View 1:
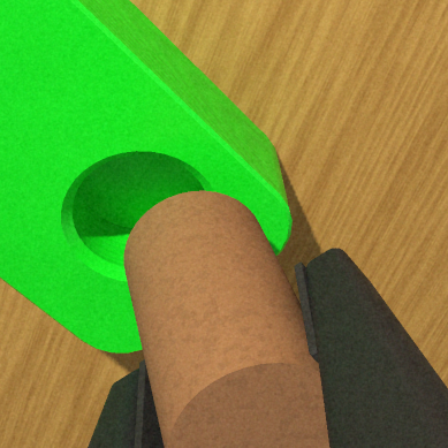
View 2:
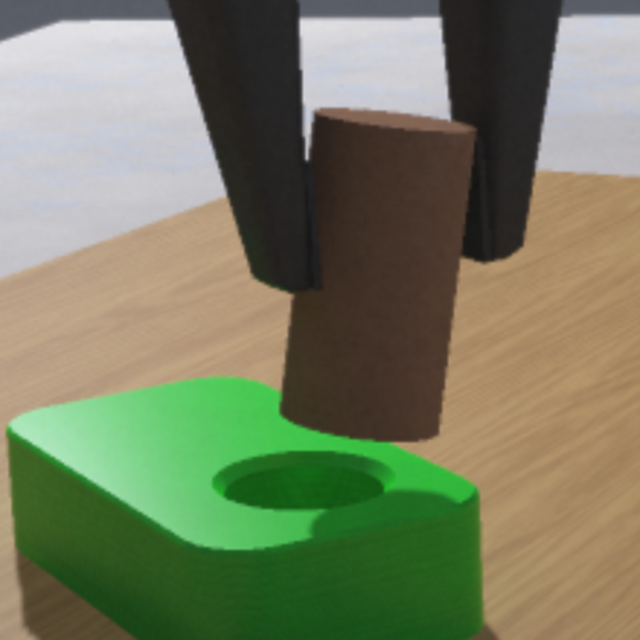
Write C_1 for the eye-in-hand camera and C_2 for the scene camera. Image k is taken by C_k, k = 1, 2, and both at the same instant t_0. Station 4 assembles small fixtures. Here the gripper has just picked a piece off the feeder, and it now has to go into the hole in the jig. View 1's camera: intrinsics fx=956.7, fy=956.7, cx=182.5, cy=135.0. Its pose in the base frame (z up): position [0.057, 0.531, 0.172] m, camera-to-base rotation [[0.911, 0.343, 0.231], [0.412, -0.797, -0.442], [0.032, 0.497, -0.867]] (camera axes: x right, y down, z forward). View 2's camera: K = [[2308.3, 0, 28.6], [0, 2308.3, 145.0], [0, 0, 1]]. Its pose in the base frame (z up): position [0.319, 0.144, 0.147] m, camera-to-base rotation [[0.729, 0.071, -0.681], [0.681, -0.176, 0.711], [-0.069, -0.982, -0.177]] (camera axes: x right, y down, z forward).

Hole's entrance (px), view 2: [303, 479]
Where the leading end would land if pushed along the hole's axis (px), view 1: [192, 221]
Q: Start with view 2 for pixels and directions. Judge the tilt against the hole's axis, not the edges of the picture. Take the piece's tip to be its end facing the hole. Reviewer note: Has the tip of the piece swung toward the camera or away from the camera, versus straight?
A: The tip has swung 4° toward the camera.
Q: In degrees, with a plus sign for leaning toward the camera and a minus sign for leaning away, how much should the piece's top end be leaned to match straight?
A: +4°
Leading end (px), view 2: [358, 421]
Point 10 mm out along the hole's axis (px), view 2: [300, 421]
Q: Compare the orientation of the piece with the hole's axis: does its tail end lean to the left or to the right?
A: Right
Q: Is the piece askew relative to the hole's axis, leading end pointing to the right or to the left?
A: Left
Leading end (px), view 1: [194, 254]
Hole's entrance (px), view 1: [141, 219]
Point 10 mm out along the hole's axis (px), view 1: [140, 251]
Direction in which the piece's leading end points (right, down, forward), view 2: [-0.10, 0.99, 0.12]
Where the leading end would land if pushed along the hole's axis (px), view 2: [361, 483]
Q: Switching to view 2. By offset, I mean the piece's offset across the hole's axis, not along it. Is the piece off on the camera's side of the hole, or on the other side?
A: the camera's side
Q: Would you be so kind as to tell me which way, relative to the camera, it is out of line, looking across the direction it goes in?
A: Toward the camera
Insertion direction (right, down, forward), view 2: [0.07, 0.98, 0.18]
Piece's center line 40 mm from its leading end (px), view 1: [246, 397]
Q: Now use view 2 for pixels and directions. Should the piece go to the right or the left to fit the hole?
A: It should go to the left.
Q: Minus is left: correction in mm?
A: -9.4 mm
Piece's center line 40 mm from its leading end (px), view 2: [387, 177]
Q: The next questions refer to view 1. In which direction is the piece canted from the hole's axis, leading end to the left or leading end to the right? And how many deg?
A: Left, 8°
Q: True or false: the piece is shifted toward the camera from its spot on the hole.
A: False
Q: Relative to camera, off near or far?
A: Far
